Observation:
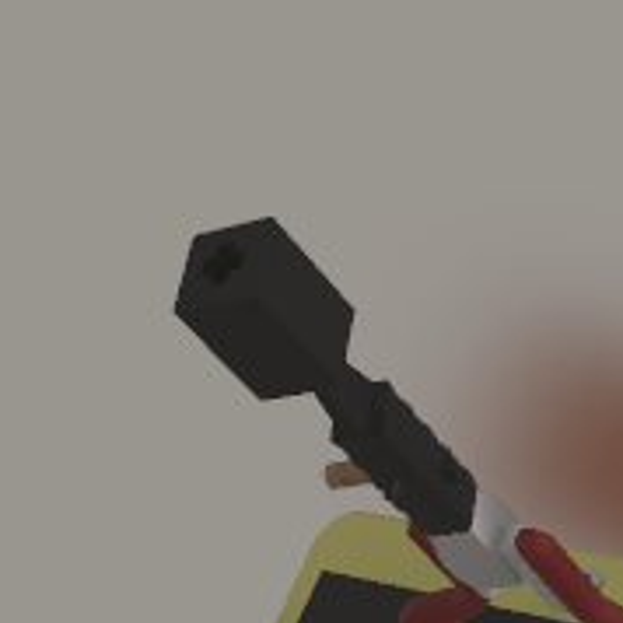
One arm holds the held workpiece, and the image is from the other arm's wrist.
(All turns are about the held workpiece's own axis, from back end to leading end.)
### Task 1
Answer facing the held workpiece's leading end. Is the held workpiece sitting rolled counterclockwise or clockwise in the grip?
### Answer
counterclockwise
